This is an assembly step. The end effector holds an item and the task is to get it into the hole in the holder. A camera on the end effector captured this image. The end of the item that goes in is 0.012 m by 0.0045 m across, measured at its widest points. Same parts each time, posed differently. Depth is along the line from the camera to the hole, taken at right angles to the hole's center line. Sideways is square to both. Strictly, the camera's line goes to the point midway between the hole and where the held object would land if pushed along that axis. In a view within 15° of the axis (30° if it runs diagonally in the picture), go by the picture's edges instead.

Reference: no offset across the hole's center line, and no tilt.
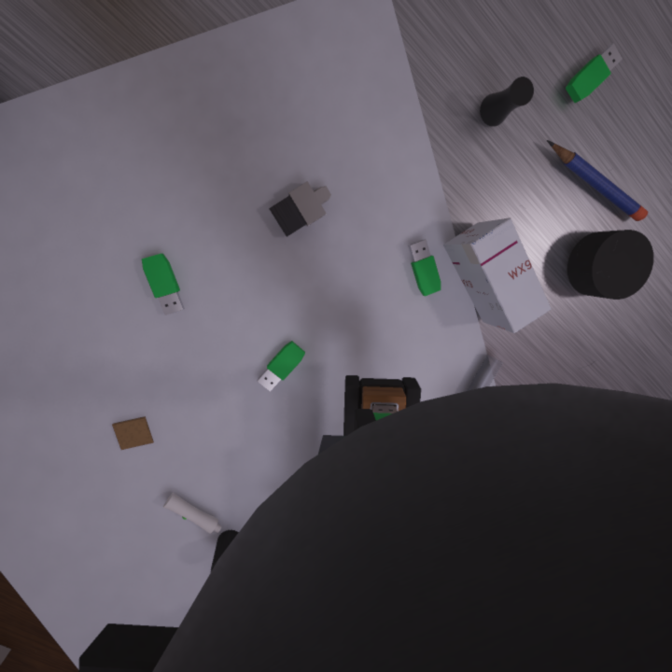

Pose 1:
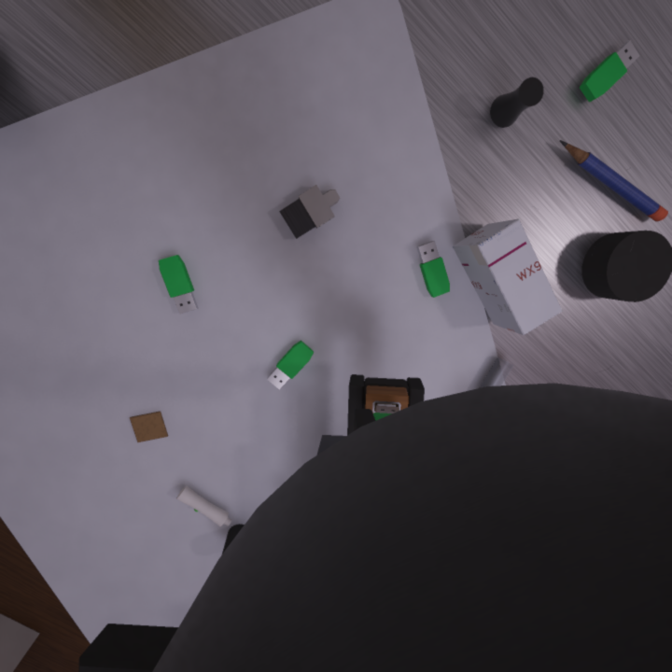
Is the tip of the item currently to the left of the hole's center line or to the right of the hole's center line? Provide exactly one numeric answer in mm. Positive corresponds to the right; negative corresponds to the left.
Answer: 0

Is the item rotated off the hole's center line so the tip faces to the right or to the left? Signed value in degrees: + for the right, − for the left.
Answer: 0

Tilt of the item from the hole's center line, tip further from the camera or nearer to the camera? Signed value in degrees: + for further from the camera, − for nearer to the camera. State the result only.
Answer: 0

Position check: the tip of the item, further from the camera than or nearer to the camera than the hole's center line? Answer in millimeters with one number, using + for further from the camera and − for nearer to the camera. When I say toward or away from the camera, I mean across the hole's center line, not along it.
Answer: 0

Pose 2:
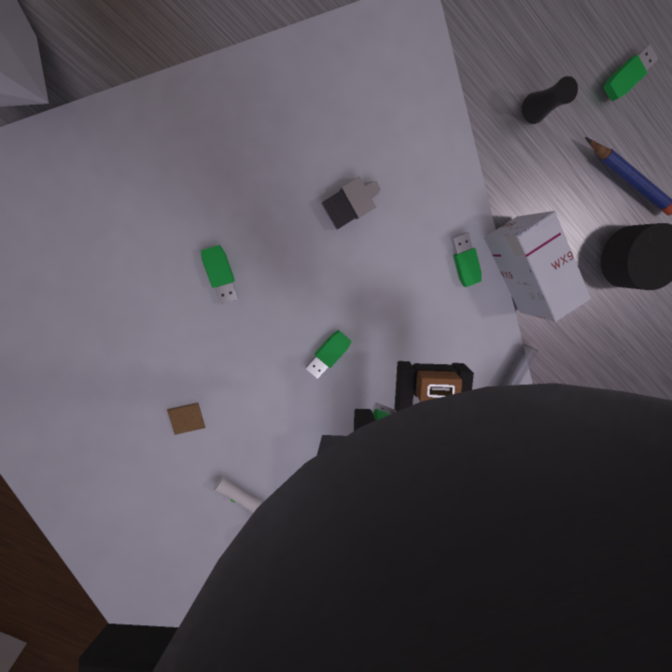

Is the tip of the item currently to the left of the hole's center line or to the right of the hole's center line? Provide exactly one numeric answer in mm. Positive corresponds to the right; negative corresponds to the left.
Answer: -32

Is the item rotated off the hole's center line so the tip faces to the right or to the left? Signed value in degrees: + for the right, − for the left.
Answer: 0

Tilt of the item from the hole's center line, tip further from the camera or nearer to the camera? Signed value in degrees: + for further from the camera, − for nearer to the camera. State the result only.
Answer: 0

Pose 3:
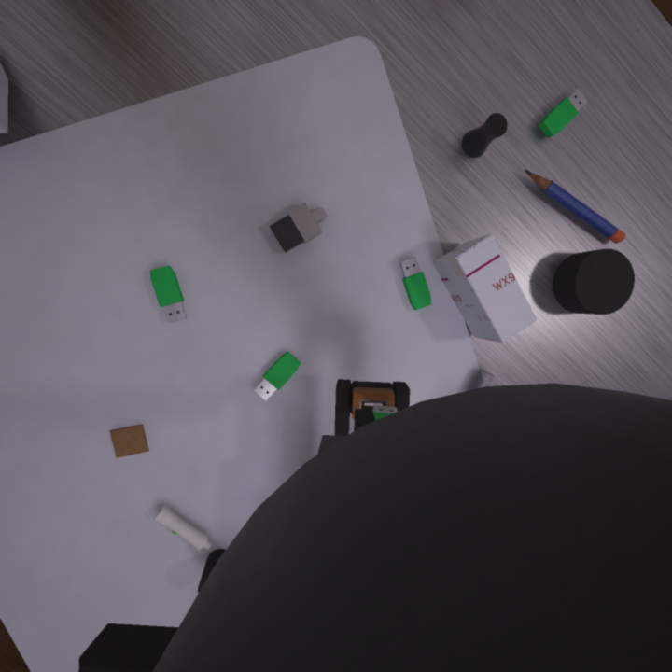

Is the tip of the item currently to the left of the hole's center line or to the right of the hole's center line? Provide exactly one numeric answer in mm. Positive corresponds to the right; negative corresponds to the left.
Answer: +5

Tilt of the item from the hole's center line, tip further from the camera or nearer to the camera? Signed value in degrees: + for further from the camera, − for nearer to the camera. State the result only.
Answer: -7

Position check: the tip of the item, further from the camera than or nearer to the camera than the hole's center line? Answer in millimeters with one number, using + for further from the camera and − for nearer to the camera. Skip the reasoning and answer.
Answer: +1

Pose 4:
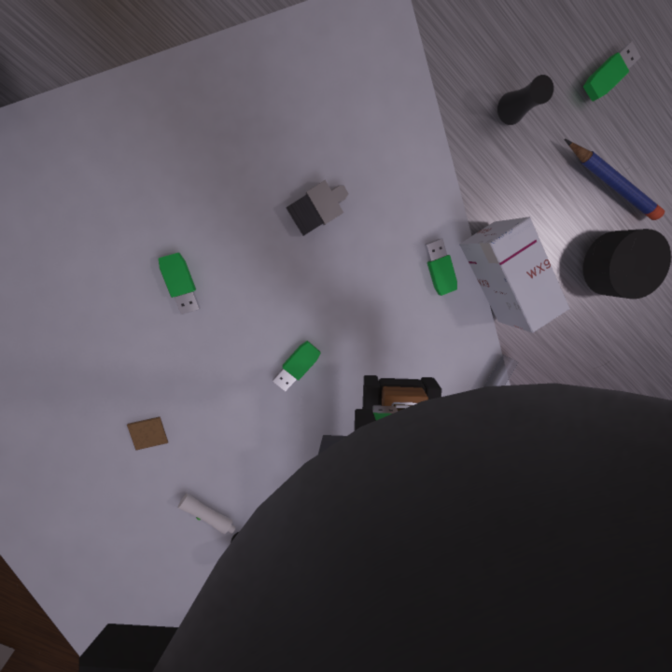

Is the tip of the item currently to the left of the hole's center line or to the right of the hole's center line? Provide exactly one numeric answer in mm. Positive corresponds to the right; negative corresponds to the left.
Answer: -11

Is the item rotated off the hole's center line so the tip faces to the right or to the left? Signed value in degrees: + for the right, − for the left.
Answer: 0

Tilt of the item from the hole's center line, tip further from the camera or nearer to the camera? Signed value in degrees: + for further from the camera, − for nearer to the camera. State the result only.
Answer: 0

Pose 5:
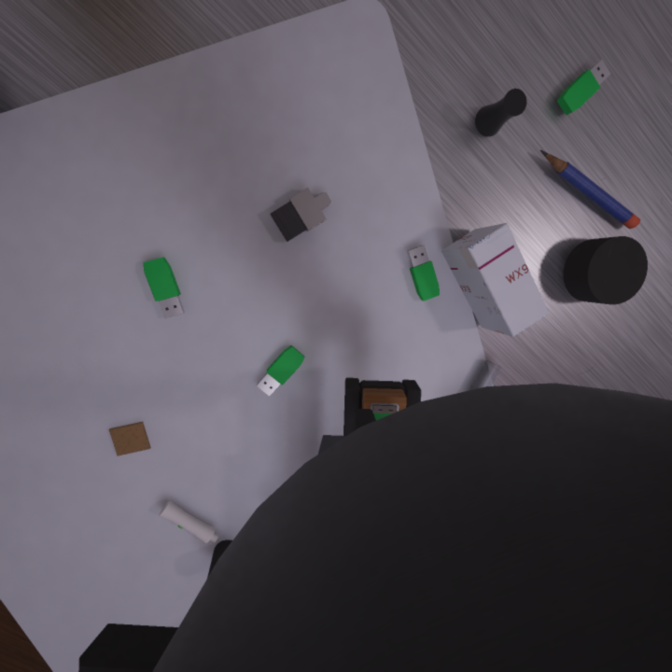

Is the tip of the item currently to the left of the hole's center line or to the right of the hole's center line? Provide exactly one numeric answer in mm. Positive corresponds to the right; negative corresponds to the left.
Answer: 0

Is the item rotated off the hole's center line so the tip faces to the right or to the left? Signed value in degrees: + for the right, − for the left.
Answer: +1

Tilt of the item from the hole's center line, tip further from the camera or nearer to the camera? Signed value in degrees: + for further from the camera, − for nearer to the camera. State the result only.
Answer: -2

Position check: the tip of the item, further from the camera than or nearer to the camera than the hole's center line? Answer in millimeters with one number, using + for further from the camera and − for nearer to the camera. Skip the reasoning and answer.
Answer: 0

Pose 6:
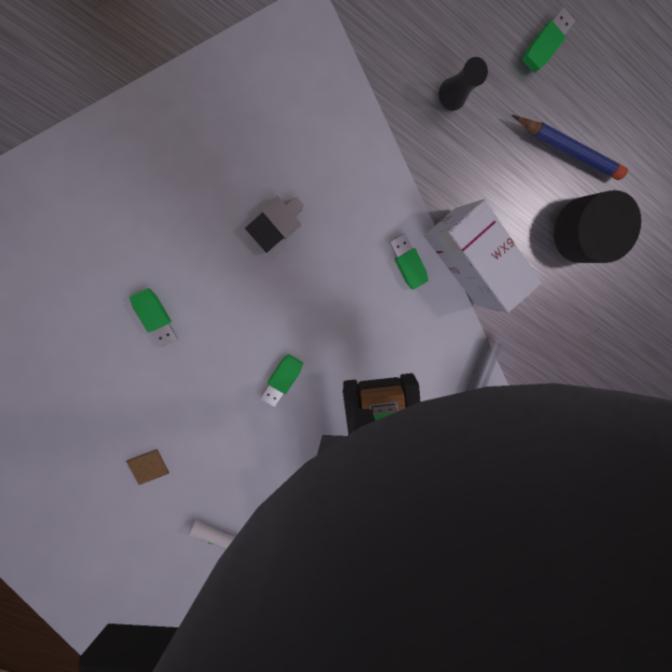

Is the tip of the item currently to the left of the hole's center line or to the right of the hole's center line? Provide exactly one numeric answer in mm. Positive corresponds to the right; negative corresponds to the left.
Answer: 0

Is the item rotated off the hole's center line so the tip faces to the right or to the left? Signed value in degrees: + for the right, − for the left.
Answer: 0

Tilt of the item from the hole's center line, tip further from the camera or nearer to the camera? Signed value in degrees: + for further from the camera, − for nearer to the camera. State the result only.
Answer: 0

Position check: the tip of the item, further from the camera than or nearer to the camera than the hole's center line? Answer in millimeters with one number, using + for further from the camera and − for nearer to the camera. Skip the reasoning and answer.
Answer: 0
